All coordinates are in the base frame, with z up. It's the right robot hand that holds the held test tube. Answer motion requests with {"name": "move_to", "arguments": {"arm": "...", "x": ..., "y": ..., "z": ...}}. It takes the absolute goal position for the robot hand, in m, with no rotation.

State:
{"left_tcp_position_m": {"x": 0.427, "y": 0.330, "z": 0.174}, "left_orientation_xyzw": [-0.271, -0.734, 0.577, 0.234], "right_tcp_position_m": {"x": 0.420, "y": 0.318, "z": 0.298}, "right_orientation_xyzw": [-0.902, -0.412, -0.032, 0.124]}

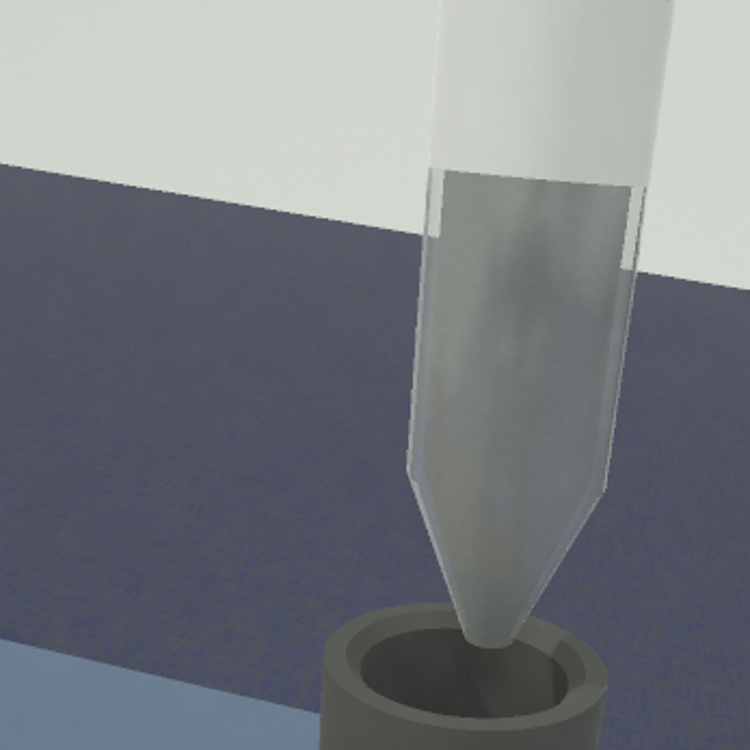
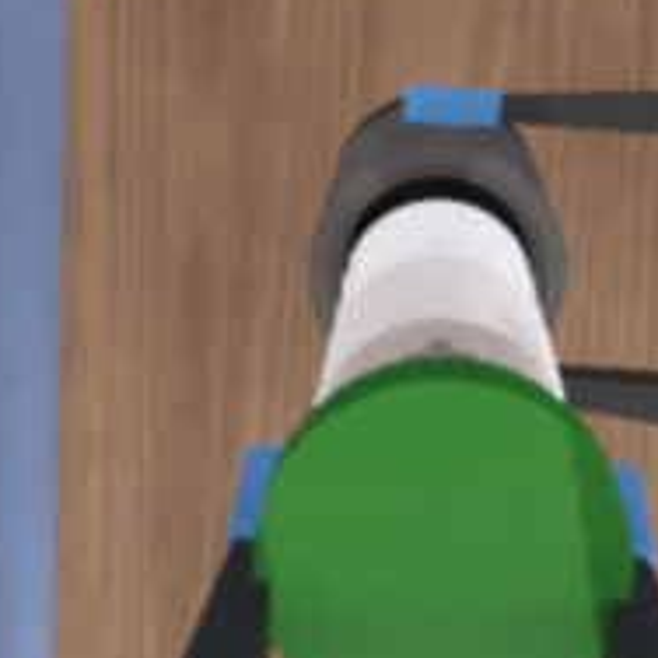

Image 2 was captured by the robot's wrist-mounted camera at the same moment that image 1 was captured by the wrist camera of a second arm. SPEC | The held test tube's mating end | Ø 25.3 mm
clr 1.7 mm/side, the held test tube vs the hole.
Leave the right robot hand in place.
{"name": "move_to", "arguments": {"arm": "right", "x": 0.420, "y": 0.318, "z": 0.298}}
